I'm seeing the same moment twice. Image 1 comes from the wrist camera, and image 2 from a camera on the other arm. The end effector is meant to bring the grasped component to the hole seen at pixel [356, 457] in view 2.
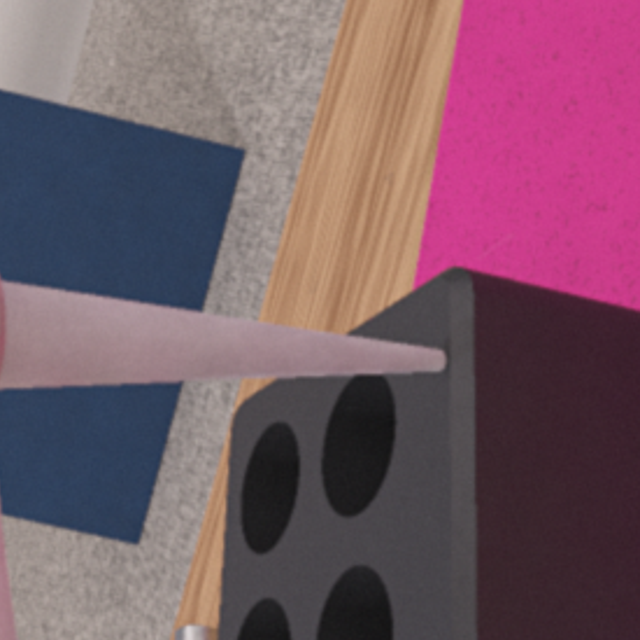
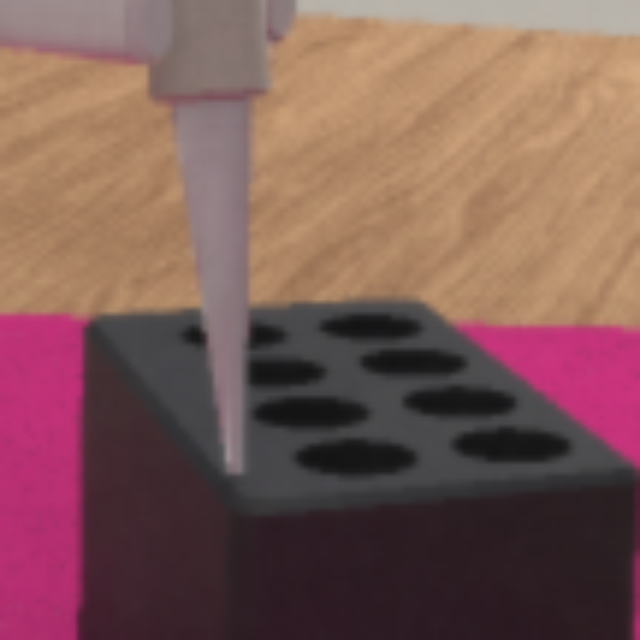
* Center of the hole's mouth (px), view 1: (357, 442)
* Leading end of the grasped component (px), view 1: (439, 360)
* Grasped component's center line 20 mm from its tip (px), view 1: (236, 348)
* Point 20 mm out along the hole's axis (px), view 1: (165, 398)
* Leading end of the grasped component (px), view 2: (236, 474)
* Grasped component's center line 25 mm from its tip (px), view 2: (222, 259)
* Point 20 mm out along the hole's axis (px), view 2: (361, 295)
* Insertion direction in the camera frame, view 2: [-0.05, 0.99, 0.16]
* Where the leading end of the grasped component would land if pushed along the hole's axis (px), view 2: (236, 476)
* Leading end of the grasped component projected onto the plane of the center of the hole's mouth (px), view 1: (442, 361)
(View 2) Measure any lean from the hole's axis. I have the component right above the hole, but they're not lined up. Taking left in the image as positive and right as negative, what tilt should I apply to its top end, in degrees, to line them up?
-5.4°
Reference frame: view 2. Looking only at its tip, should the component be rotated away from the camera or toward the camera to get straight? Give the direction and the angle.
Away from the camera, 10.0°
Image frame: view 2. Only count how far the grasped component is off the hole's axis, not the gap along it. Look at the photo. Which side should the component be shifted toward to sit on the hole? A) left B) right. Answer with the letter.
B
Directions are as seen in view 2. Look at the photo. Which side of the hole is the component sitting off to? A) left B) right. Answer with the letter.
A
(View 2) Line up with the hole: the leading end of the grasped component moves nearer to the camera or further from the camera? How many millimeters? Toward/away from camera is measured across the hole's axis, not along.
Further, 7.8 mm
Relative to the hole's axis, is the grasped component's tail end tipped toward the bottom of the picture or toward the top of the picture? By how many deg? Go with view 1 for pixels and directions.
Down, 9.2 deg
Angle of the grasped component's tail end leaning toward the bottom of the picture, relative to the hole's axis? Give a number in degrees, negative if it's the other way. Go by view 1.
9.2
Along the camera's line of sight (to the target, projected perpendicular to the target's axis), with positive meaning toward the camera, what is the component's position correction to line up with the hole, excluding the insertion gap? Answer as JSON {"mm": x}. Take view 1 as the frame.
{"mm": -12.9}
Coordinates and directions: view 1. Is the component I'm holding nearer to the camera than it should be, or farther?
It's nearer than it should be.
